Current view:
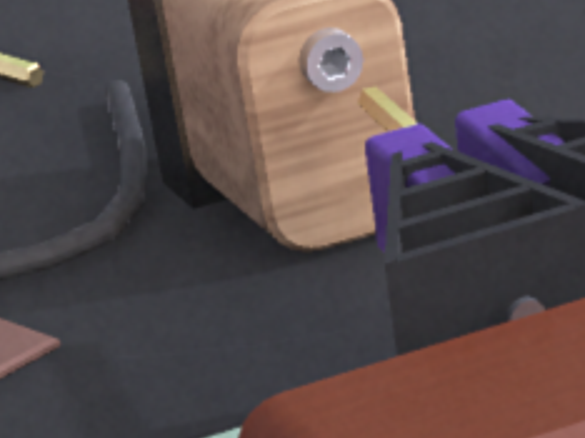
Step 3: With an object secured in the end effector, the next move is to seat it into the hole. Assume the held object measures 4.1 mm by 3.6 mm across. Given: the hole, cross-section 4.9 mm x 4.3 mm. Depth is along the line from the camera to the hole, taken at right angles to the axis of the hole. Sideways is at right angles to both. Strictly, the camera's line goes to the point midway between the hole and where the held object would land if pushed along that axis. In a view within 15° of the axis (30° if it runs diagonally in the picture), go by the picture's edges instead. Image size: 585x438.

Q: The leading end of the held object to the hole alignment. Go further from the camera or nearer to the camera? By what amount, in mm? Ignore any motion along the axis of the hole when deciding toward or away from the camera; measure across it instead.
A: 0.2 mm further
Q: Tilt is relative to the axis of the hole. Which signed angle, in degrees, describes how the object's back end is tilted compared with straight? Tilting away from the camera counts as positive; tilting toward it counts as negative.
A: -6°
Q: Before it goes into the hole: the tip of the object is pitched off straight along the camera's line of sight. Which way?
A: Away from the lens
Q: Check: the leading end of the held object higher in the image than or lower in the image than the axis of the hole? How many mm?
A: 1.1 mm lower
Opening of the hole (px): (335, 63)
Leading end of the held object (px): (370, 98)
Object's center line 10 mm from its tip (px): (394, 120)
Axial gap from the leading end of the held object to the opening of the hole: 13.5 mm
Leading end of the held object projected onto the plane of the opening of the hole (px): (329, 68)
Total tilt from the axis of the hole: 6°
